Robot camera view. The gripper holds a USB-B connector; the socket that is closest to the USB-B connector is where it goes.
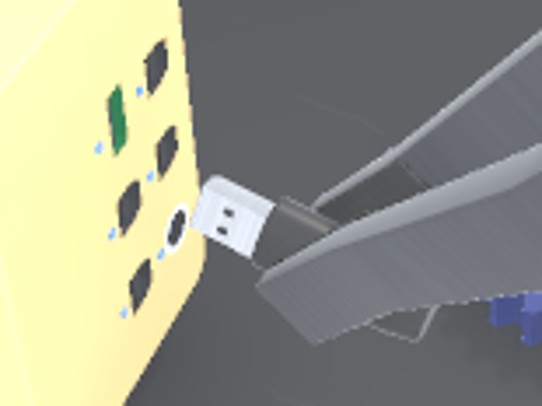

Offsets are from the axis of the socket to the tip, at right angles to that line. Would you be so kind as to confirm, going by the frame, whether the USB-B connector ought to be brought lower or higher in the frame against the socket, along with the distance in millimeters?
Lower, 4 mm
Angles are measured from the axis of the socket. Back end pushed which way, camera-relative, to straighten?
Toward the camera.
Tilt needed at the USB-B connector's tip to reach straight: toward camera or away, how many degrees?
Away, 6.7°
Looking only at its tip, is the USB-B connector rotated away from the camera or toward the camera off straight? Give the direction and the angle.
Toward the camera, 6.7°
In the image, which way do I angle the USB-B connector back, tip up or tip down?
Tip down
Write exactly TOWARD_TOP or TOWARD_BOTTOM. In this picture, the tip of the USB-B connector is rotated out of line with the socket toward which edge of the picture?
TOWARD_TOP
